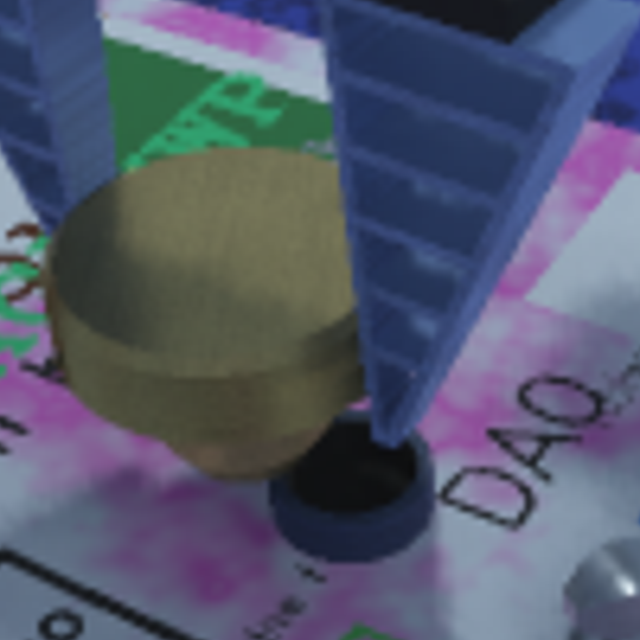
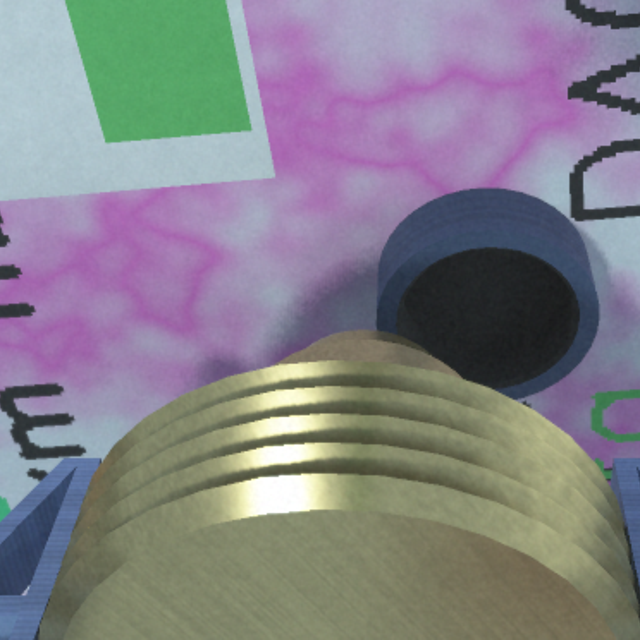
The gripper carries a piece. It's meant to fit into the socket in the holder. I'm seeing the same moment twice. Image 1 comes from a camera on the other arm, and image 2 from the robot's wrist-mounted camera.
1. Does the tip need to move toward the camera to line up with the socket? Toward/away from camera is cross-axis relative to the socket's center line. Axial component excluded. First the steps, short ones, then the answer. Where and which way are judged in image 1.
Image 1: tip at (247, 441), socket at (350, 465)
Image 2: tip at (366, 391), socket at (487, 321)
Let g be the gap along the axis, d the offset away from image 1's camera, and s the offset to the right in image 1
s ≈ -15.1 mm
In image 1 it looks 4.5 mm out along the axis: 0.71 g + 0.71 d + 0.03 s = 4.5
In image 2 it looks 6.6 mm out along the axis: 0.64 g - 0.63 d - 0.44 s = 6.6
Solving: g = 3.4 mm, d = 3.6 mm
So: yes
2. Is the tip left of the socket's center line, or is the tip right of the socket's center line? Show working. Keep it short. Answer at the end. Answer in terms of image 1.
Tip at (247, 441), socket at (350, 465)
Gap along the axis ≈ 3.4 mm
Pushed straight in, it lands at (249, 457)
Its miss has a component of 100.1 px left
Scale that way ≈ 6.63 px/mm
Offset = 100.1 / 6.63 = 15.1 mm
So: left
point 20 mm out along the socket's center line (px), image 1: (343, 367)
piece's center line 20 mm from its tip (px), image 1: (234, 341)
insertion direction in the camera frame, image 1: [0.05, 0.82, 0.57]
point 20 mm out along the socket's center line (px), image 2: (500, 453)
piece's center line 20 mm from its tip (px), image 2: (356, 534)
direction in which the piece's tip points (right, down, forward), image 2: [0.00, -0.54, 0.84]
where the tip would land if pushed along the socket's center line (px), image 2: (367, 371)
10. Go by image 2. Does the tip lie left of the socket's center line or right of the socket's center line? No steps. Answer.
left
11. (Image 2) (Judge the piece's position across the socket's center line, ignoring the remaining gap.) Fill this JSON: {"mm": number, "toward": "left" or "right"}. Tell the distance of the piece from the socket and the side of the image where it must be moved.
{"mm": 13.9, "toward": "right"}
